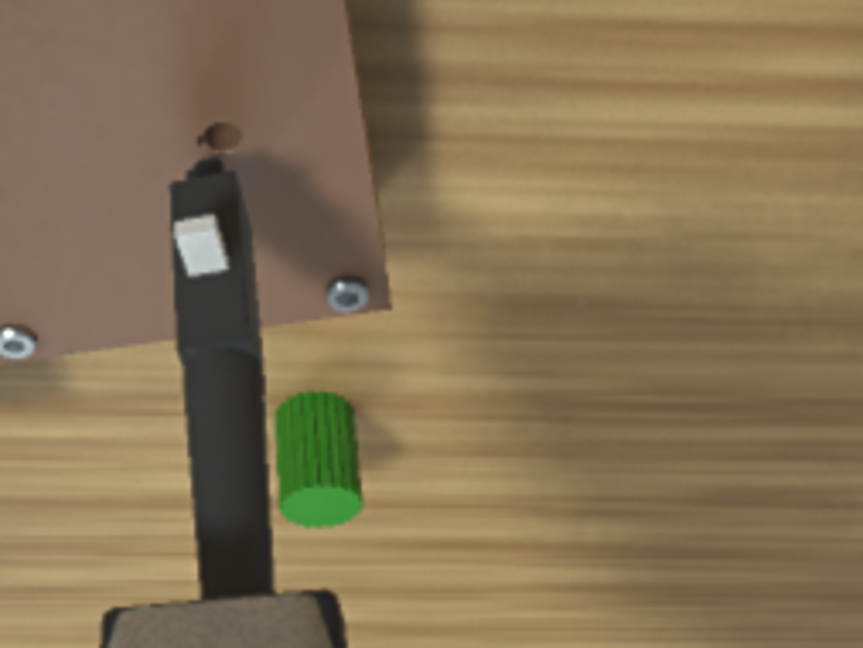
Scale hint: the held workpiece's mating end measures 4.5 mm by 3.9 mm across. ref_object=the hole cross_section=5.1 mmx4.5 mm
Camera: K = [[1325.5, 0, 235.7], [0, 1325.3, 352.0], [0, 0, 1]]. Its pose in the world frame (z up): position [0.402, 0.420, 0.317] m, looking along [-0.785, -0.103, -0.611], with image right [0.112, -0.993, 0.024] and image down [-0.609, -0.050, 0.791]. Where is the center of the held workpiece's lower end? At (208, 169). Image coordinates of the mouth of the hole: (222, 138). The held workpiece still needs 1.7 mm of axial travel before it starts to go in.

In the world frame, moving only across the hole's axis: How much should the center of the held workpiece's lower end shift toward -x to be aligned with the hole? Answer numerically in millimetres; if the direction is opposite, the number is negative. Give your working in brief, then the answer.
Move to the right ≈ 1.6 mm, along [0.12, -0.99, 0.00]
Move away from the viewer ≈ -3.2 mm, along [-0.99, -0.12, 0.00]
x: 1.6 × 0.12 + -3.2 × -0.99 = 3.4 mm
=> -3.4
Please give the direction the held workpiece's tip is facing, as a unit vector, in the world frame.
[0.01, 0.04, -1.00]
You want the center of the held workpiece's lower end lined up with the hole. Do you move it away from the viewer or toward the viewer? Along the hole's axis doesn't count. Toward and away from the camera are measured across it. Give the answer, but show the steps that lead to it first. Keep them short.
Tip at (208, 169), hole at (222, 138)
Gap along the axis ≈ 1.7 mm
Pushed straight in, it lands at (208, 158)
Its miss has a component of 20.3 px away from the viewer
Scale that way ≈ 6.35 px/mm
Offset = 20.3 / 6.35 = 3.2 mm
=> Toward
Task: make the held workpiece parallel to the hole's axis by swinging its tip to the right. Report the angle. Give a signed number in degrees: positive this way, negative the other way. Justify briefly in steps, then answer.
Tip at (208, 169)
50 mm back along its center line: (235, 555)
If it were straight, that would be at (215, 551)
The difference has a component of 20.0 px to the right
At about 10.78 px/mm, that's 20.0 / 10.78 = 1.9 mm
Its tail end leans asin(1.9 / 50) = 2° that way, so its tip points to the left
=> +2
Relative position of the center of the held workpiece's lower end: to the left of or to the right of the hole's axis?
Left
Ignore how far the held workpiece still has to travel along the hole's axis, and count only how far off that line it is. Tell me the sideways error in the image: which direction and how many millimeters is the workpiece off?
Left, 1.6 mm
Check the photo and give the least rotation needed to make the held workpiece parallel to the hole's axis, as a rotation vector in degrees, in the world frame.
[-2, 1, 0]
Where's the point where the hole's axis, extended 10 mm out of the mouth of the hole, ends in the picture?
(224, 201)
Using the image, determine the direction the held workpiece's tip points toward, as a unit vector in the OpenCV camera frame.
[-0.06, -0.80, 0.60]
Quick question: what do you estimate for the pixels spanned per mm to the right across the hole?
8.7
